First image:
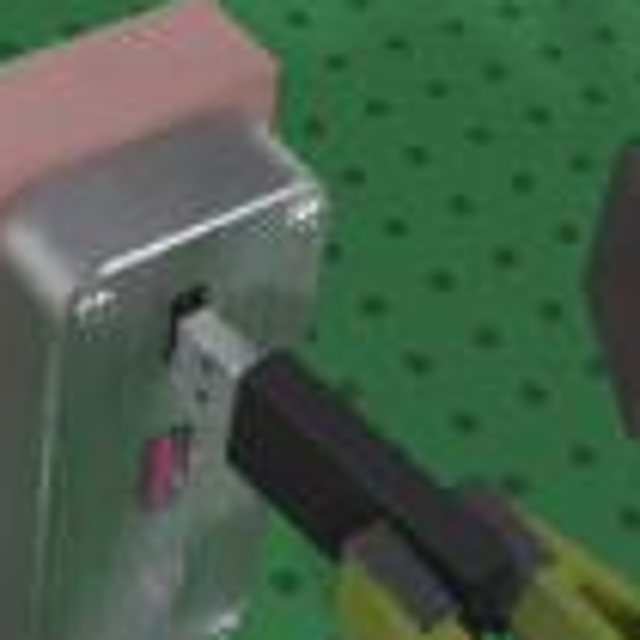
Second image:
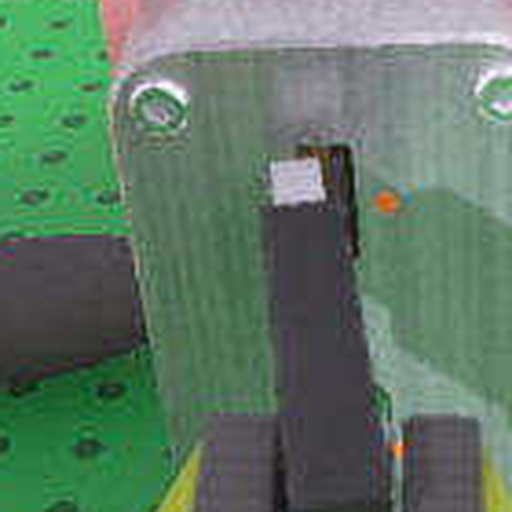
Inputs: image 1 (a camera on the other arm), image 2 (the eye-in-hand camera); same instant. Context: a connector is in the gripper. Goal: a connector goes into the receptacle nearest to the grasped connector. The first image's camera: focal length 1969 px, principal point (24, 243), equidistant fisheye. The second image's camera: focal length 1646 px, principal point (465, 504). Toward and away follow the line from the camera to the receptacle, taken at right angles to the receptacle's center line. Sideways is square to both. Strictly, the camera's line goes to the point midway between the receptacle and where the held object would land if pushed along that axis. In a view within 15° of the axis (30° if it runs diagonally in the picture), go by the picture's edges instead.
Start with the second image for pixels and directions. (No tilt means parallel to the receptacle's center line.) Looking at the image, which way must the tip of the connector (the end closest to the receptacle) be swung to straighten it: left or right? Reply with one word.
right

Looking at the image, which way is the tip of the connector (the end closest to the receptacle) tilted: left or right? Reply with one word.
left

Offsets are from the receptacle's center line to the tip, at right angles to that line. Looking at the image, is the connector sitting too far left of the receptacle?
Yes

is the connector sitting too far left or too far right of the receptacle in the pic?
too far left

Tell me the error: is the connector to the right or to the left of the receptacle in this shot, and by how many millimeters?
To the left, 2.7 millimeters

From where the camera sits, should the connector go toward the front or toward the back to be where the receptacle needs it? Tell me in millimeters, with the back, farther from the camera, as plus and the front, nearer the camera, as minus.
+0.7 mm

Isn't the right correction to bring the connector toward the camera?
No

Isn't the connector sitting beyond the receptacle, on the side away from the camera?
No
